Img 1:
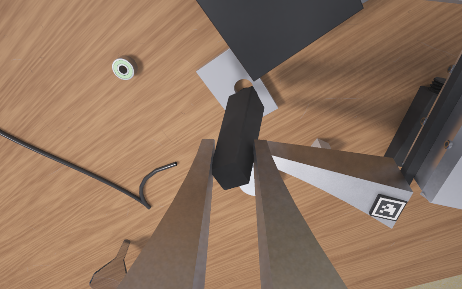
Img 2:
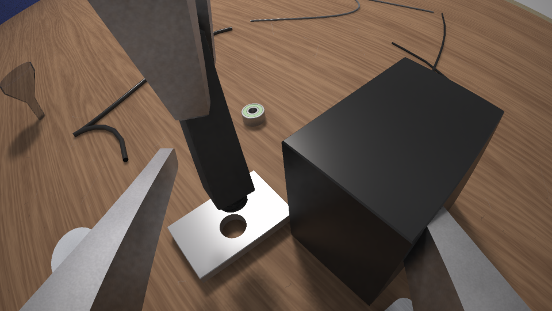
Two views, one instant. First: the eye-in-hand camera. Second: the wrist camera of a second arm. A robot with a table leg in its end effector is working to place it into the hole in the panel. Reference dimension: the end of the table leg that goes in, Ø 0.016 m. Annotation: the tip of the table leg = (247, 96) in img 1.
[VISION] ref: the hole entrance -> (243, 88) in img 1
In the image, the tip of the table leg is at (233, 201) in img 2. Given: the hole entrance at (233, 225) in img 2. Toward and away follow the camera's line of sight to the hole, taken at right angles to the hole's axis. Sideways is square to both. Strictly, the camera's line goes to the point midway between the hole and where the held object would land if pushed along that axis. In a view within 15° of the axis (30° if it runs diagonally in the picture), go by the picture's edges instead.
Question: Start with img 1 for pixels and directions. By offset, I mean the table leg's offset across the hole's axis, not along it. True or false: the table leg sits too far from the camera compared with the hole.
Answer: False
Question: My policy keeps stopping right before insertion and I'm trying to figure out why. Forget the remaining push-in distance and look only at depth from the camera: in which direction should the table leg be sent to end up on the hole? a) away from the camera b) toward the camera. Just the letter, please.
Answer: a
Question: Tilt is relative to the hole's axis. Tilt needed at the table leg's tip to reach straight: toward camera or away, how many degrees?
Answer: Away, 2°
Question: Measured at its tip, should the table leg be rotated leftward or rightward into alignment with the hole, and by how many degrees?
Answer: Leftward, 7°
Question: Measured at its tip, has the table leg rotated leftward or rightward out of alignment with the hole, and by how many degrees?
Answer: Rightward, 7°
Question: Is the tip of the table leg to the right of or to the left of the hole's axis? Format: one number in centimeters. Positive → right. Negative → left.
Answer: +0.34
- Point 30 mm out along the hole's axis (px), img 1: (243, 103)
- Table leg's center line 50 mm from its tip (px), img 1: (239, 133)
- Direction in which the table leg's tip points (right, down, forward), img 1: [0.16, -0.60, 0.78]
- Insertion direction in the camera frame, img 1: [0.04, -0.57, 0.82]
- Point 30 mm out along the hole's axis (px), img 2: (221, 198)
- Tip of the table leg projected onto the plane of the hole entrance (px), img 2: (243, 229)
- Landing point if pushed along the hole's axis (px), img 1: (247, 81)
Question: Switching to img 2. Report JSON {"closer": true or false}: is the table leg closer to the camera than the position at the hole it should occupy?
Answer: {"closer": true}
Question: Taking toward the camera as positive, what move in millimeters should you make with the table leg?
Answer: -4.9 mm
